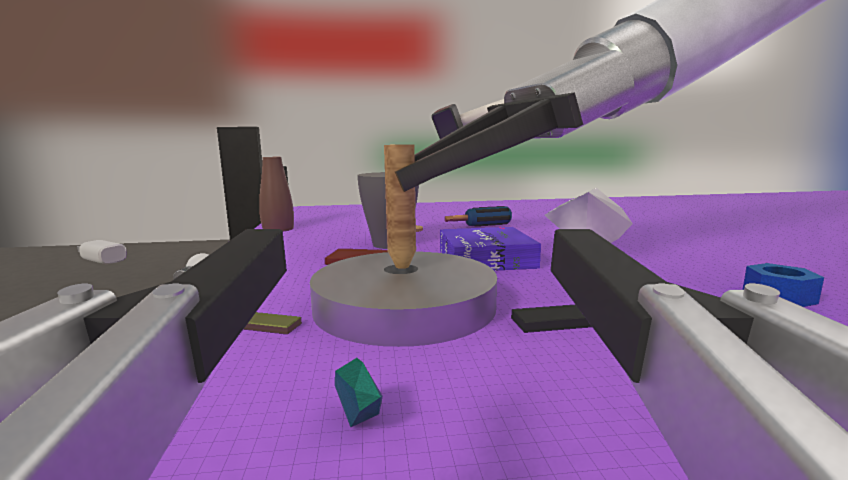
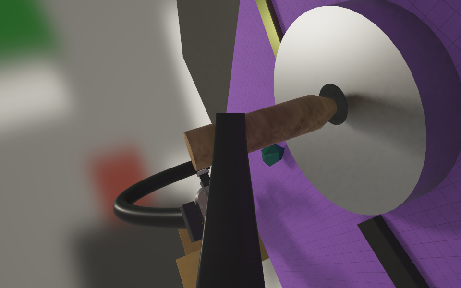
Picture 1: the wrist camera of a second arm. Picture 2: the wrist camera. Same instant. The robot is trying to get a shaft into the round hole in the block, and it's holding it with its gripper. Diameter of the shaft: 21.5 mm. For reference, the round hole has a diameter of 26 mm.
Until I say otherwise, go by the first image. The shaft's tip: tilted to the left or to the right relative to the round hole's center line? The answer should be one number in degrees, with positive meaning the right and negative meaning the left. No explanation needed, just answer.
0
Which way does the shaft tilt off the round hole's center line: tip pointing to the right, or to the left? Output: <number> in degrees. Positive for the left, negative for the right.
0
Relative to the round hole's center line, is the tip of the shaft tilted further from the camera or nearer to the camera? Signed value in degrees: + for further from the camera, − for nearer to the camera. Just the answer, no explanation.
-1
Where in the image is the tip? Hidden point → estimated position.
(402, 266)
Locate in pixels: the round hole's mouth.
(401, 269)
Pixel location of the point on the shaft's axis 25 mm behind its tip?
(401, 234)
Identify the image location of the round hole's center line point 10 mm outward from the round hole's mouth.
(400, 256)
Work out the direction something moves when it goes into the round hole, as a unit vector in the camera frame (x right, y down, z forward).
[0.01, 0.97, 0.23]
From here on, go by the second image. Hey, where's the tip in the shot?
(331, 106)
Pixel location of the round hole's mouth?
(332, 104)
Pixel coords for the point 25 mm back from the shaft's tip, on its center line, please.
(295, 117)
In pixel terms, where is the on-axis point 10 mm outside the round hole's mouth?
(318, 109)
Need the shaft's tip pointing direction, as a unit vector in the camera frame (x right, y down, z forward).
[0.92, -0.30, 0.24]
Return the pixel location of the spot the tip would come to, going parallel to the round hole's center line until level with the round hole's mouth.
(333, 105)
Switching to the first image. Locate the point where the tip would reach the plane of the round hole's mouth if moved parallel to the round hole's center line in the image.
(402, 268)
